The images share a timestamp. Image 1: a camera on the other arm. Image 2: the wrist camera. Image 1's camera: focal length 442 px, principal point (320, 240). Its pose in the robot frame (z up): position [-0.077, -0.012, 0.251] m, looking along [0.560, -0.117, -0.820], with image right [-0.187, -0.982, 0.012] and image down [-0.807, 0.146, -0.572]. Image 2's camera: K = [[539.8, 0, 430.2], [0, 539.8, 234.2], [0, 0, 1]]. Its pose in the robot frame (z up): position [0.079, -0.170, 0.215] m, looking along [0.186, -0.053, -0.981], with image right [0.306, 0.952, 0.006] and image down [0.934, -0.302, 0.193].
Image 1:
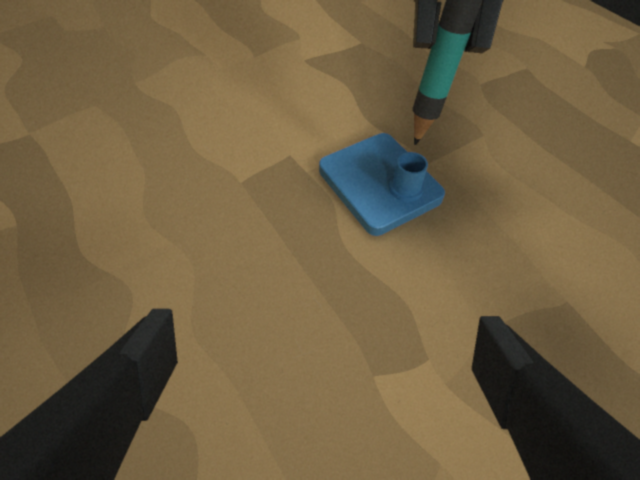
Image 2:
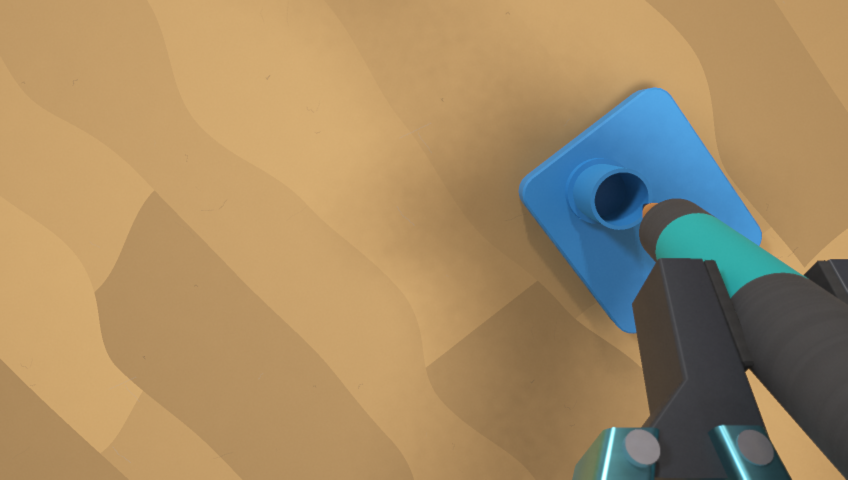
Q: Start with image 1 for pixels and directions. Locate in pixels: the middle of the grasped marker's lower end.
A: (415, 144)

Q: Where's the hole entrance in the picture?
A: (412, 162)

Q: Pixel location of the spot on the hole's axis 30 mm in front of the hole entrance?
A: (421, 128)

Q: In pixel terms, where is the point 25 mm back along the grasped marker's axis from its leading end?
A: (426, 110)

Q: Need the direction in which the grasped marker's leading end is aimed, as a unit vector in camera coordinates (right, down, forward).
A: [-0.11, 0.65, 0.75]

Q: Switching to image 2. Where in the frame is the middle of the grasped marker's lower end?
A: (645, 206)

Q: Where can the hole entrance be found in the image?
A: (621, 199)

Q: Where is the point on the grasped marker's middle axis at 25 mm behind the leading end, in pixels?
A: (673, 231)

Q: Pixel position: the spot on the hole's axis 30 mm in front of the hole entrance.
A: (659, 213)

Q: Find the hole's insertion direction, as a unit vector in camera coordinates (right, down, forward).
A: [-0.01, -0.19, 0.98]

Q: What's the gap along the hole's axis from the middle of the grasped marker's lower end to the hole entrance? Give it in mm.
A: 16.5 mm

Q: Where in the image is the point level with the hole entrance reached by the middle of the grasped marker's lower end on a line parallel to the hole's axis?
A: (625, 199)

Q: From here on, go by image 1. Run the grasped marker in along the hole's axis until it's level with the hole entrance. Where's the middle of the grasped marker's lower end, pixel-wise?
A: (410, 162)

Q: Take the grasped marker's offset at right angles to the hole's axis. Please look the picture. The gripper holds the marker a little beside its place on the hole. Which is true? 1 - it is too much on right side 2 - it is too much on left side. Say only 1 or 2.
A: 2

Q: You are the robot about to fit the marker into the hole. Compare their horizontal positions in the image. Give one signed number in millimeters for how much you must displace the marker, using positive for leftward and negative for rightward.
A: -1.3 mm

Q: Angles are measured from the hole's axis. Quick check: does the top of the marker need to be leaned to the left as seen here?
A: Yes.

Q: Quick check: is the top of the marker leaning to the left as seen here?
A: No.

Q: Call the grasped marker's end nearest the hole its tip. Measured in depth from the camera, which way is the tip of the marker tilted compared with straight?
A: Toward the camera

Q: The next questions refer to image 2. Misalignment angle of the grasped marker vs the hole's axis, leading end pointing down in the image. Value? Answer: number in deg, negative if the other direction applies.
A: -8.2

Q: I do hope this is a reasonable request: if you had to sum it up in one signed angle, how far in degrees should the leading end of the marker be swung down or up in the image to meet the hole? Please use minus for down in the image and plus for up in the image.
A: -8.2°
